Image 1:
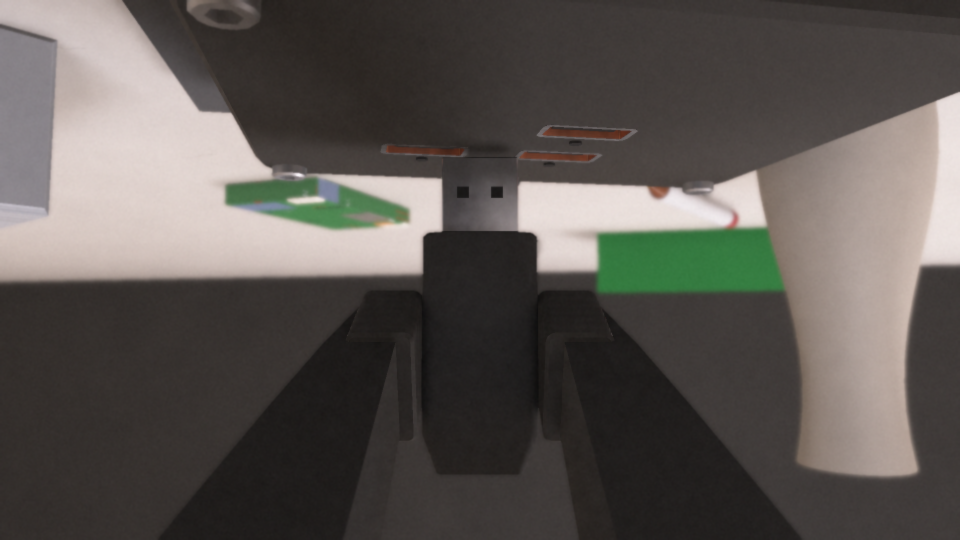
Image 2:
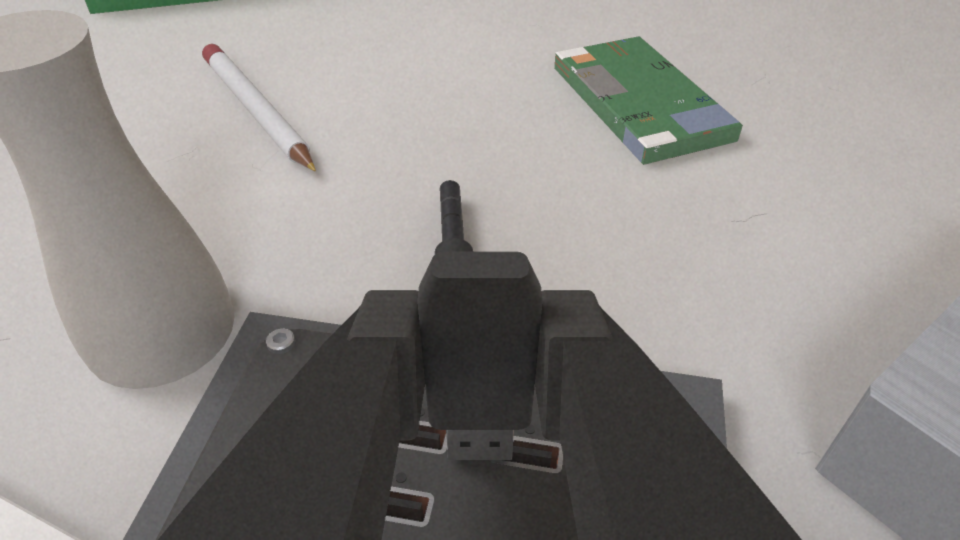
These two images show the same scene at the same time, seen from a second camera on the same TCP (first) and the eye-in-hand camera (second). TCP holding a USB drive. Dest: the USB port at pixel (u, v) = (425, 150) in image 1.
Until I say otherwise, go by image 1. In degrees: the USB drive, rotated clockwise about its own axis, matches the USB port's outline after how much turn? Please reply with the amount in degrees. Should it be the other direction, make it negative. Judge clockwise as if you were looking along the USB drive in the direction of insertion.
10

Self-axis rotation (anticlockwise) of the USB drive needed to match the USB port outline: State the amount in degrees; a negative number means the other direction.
-10

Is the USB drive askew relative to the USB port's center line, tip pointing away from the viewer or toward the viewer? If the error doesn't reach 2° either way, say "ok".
ok

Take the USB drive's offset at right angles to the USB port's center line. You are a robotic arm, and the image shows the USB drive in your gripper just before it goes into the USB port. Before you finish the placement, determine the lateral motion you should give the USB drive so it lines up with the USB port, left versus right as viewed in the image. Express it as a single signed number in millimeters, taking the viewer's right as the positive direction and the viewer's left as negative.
-9 mm

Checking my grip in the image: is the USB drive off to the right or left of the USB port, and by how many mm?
Right, 9 mm
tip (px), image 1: (479, 159)
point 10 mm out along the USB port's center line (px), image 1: (424, 212)
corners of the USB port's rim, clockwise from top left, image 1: (387, 144), (465, 148), (460, 155), (385, 152)
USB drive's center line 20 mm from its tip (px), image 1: (479, 284)
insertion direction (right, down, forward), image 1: [0.00, -1.00, 0.08]
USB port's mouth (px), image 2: (526, 453)
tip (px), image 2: (480, 449)
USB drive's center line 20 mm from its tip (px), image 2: (480, 387)
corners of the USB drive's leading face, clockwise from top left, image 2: (448, 439), (511, 439), (512, 460), (447, 460)
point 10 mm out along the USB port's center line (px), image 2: (528, 423)
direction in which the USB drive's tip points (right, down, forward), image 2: [0.00, 0.71, 0.71]
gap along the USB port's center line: 2 mm
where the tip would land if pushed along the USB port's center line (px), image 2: (480, 454)
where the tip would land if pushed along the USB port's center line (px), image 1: (479, 150)

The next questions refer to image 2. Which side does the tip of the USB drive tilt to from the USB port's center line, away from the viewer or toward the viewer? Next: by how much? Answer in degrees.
0°
